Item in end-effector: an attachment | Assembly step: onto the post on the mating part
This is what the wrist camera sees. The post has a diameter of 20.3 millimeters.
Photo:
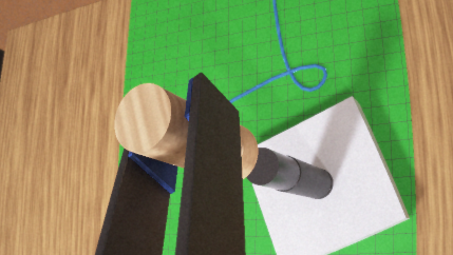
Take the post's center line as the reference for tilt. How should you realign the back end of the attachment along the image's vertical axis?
Tilt it down
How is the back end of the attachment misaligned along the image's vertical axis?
Tilted up
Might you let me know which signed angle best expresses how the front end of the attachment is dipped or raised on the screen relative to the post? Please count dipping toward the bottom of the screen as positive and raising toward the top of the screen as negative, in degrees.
+1.8°
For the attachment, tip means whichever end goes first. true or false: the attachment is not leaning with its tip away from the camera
true
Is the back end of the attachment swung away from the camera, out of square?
Yes
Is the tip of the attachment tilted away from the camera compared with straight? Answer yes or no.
no
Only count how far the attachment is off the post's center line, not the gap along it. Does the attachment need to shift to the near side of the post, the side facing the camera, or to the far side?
far
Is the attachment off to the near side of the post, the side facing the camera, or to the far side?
near
